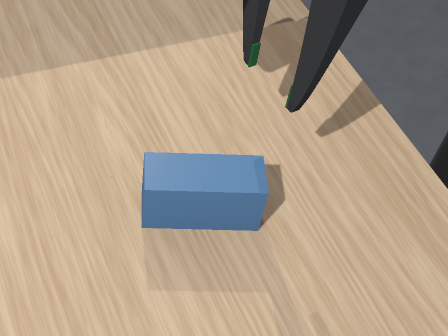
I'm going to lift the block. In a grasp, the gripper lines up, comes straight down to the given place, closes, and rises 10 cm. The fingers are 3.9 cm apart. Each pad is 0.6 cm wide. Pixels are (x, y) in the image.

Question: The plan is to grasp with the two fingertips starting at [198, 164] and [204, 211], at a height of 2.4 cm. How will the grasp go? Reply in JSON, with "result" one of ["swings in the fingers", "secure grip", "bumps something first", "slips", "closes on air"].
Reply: {"result": "secure grip"}
